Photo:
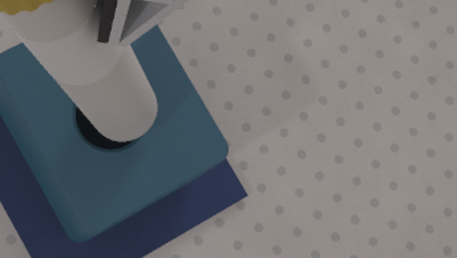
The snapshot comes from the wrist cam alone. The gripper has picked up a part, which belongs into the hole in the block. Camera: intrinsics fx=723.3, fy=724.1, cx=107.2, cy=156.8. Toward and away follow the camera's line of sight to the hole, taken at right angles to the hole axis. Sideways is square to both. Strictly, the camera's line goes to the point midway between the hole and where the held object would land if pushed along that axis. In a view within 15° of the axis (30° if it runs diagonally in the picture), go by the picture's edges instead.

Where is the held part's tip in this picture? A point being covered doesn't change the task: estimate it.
(124, 110)
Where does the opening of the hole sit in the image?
(110, 114)
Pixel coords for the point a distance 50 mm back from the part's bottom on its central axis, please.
(80, 42)
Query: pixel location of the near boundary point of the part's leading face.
(110, 136)
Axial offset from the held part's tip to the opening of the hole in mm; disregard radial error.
4 mm
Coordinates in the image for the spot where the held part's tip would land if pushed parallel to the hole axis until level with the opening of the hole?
(122, 113)
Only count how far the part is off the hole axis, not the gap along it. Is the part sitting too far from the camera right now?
Yes
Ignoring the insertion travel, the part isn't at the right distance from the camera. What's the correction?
Bring it closer to the camera.
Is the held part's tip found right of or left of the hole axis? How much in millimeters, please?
right, 3 mm
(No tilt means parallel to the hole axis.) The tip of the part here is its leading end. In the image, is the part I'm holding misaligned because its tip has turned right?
Yes
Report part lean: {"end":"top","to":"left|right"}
{"end":"top","to":"left"}
